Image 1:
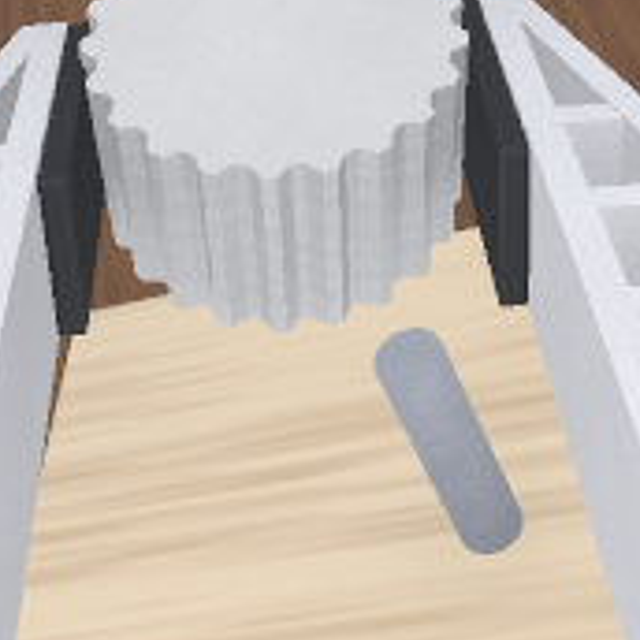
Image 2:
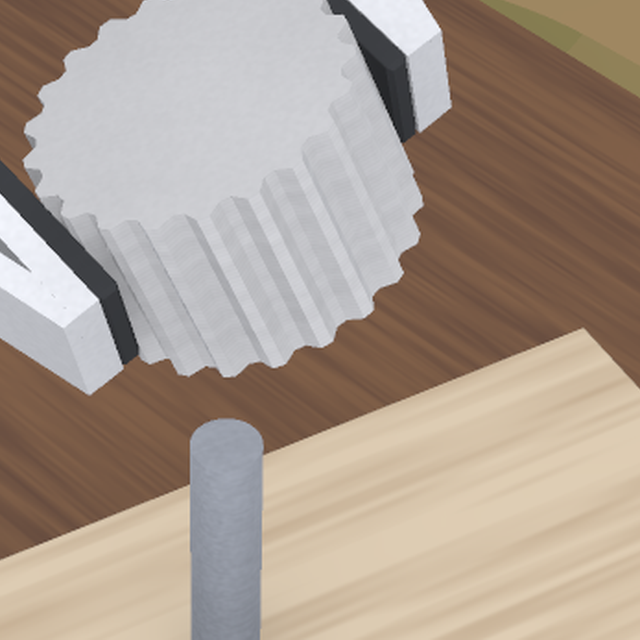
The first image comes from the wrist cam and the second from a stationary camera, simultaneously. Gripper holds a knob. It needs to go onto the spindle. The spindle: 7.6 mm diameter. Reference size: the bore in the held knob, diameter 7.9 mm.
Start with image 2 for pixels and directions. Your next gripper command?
Tilt the knob's upper end 20 deg right and 3 deg away from the camera, pivoting on its bottom. Move the knob 3.3 mm left and 1.9 mm towards the camera. Then guide it straight on.
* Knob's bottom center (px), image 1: (283, 188)
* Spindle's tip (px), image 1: (407, 356)
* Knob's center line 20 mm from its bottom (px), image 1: (273, 38)
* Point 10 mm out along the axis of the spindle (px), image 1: (376, 291)
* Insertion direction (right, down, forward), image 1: [0.37, 0.73, 0.58]
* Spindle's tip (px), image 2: (226, 444)
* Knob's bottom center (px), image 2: (261, 246)
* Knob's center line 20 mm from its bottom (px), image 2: (190, 105)
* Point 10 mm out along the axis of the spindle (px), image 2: (226, 375)
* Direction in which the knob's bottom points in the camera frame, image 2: [0.33, 0.68, 0.65]
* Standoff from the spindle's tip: 25.8 mm
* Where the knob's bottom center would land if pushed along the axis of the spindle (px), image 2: (258, 431)
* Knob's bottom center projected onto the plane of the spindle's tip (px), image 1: (372, 363)
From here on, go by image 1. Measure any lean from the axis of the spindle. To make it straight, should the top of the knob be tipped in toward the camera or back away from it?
It should be tipped 14 degrees back away from the camera.
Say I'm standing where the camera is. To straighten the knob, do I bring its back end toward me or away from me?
Away
